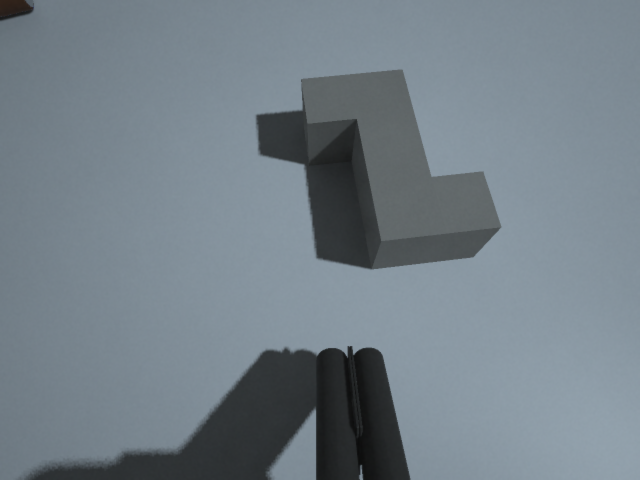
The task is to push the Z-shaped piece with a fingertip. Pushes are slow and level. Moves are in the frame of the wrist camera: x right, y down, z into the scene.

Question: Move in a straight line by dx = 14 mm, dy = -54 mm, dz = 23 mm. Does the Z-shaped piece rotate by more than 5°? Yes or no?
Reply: No
